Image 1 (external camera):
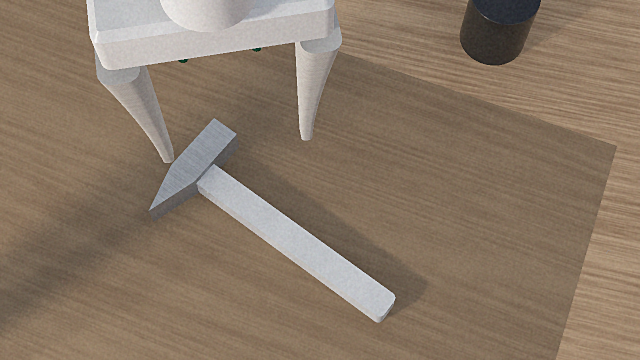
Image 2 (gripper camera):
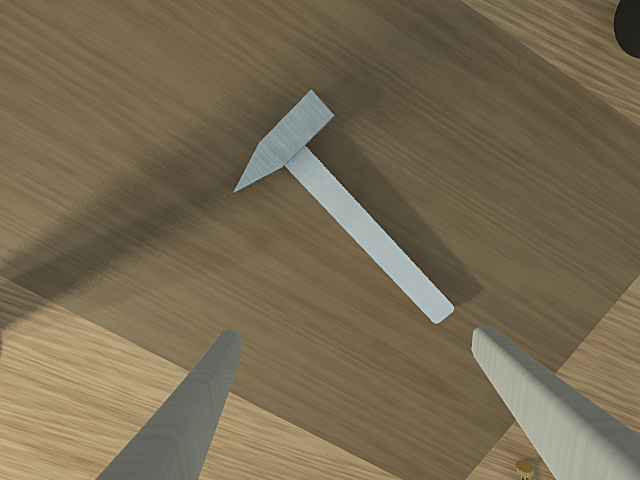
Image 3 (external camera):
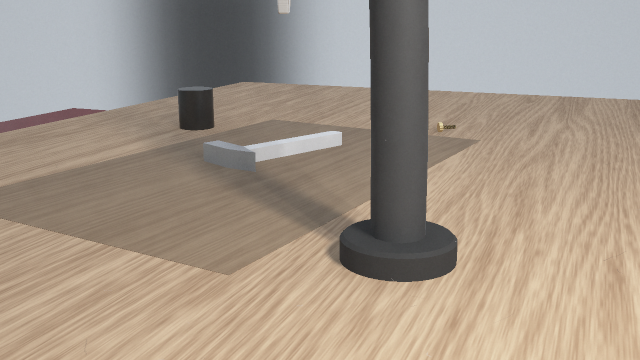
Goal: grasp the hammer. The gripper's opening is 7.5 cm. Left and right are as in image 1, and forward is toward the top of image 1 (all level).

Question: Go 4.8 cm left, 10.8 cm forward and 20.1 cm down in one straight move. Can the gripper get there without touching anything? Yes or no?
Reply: No
